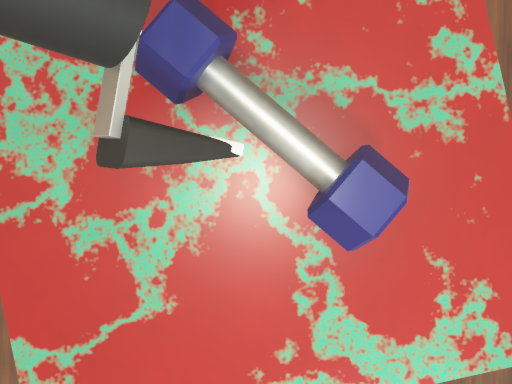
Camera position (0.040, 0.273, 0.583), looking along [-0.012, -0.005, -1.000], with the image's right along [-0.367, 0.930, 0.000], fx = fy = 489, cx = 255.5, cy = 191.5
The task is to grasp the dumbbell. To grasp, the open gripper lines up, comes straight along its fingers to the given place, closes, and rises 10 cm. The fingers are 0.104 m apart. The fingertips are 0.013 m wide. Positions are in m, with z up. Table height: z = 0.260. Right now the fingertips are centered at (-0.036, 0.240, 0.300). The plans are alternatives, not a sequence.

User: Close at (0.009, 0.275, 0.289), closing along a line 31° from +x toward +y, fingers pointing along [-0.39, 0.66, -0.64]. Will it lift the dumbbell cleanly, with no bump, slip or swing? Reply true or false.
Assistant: false

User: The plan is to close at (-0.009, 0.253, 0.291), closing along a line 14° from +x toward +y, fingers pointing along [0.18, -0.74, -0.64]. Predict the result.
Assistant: It slips out of the fingers as they lift.

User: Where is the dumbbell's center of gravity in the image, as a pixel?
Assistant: (271, 124)
